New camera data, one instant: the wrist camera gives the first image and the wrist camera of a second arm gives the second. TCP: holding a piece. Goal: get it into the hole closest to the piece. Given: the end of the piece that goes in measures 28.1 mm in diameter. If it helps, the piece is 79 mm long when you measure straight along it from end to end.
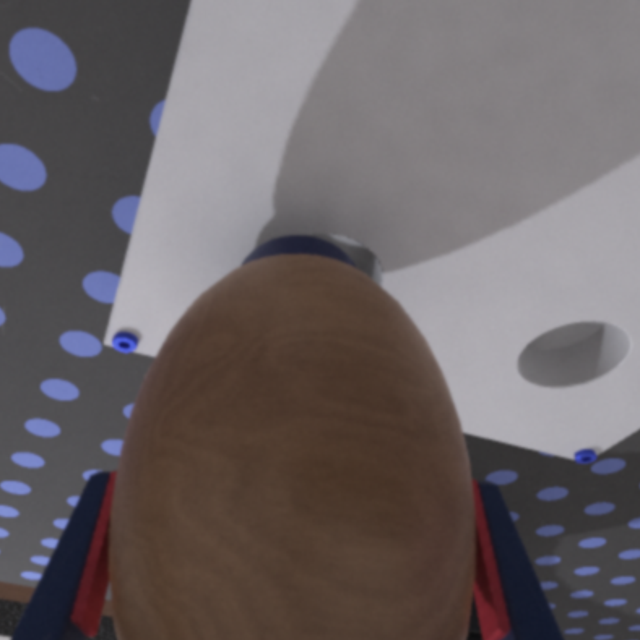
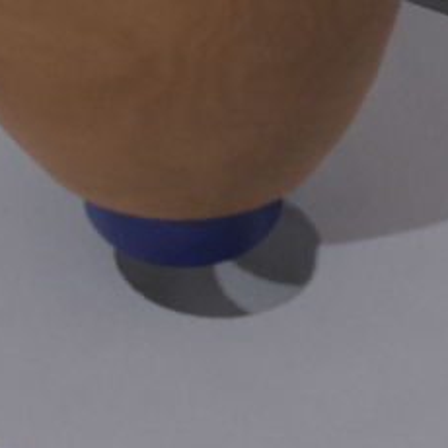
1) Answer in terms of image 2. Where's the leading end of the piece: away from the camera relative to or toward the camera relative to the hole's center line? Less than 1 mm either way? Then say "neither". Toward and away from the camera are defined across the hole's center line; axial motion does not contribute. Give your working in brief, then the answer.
Image 2: tip at (185, 206), hole at (219, 246)
Image 1: tip at (298, 278), hole at (321, 280)
Let g be the gap along the axis, d the offset away from image 2's camera, and s the offset to the right in image 2
s ≈ -4.7 mm
In image 2 it looks 5.7 mm out along the axis: 0.76 g + 0.64 d + 0.01 s = 5.7
In image 1 it looks -0.7 mm out along the axis: 0.7 g - 0.7 d - 0.1 s = -0.7
Solving: g = 3.3 mm, d = 5.0 mm
So: away
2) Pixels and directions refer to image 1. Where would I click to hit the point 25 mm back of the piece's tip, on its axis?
(296, 365)
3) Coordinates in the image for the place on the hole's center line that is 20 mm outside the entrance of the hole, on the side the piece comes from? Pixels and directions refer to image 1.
(322, 345)
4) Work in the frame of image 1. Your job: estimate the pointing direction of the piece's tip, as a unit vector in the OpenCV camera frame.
[0.02, -0.68, 0.73]
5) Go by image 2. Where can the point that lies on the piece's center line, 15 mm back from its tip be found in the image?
(179, 117)
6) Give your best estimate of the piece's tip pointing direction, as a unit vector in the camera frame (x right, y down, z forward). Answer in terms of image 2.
[-0.10, 0.63, 0.77]
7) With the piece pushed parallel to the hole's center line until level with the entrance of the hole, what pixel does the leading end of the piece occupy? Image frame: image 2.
(186, 224)
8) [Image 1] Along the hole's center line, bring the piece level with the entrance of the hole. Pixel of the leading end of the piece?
(298, 268)
